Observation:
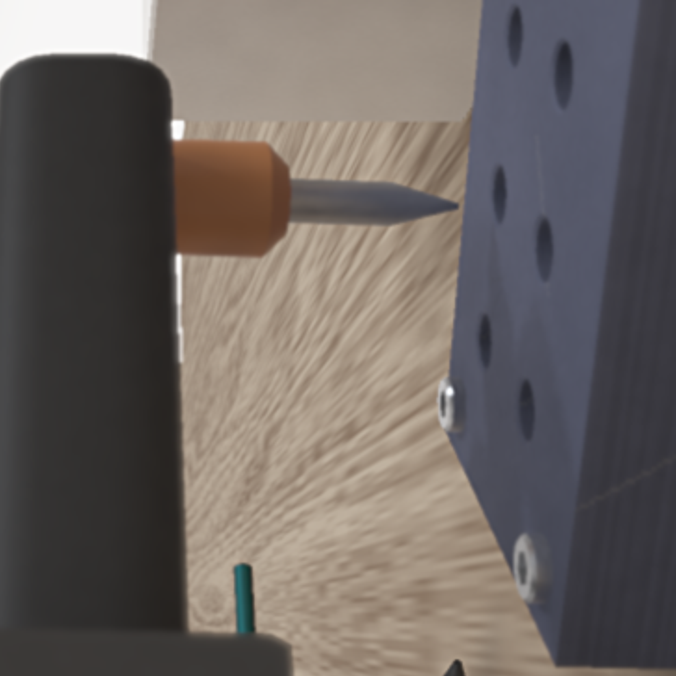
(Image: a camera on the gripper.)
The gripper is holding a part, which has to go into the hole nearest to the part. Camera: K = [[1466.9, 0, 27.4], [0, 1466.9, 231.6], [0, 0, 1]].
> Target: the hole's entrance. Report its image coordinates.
(497, 194)
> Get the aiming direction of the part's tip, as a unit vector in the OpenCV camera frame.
[1.00, 0.03, -0.02]
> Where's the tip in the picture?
(458, 206)
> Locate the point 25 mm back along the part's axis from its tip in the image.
(188, 197)
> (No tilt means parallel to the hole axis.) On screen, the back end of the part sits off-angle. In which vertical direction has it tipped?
Up
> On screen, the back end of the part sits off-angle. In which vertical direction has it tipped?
Up
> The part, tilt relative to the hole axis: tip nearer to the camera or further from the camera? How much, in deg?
Further, 2°
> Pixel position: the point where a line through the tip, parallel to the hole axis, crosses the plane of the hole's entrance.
(491, 206)
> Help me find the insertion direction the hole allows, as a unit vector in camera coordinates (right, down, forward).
[1.00, 0.00, -0.05]
